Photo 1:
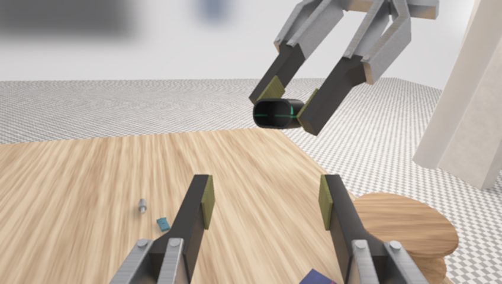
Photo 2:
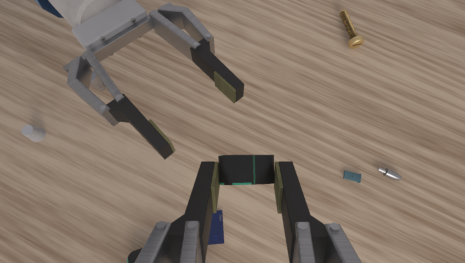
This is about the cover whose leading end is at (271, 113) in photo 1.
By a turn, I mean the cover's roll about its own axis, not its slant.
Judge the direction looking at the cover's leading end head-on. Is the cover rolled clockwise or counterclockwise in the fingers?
counterclockwise

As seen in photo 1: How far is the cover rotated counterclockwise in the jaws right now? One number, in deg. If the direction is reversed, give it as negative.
+17

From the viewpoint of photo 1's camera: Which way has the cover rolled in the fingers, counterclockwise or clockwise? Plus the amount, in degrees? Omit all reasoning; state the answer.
counterclockwise, 17°

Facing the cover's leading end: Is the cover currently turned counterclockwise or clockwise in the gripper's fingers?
counterclockwise
